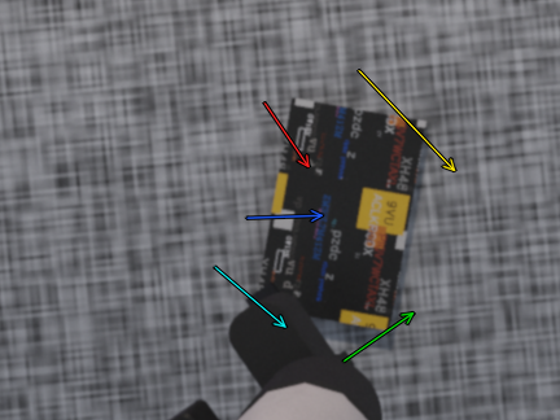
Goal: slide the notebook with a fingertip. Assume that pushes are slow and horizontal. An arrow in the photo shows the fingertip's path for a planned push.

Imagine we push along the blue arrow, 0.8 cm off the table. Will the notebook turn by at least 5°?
No
